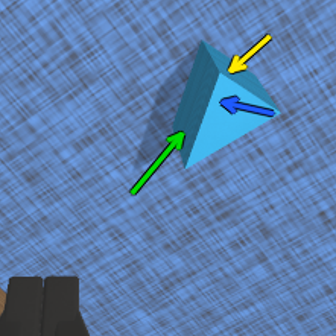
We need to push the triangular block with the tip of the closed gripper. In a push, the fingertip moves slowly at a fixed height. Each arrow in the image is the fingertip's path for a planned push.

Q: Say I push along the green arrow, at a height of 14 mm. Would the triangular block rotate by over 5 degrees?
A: No
